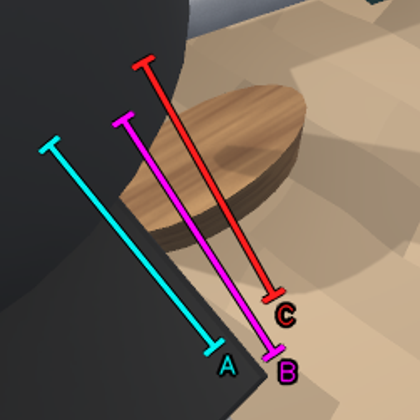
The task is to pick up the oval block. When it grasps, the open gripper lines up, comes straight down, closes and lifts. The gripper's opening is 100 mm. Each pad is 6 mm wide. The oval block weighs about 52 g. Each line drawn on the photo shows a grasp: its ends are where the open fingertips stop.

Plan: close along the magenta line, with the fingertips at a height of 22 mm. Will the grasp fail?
No
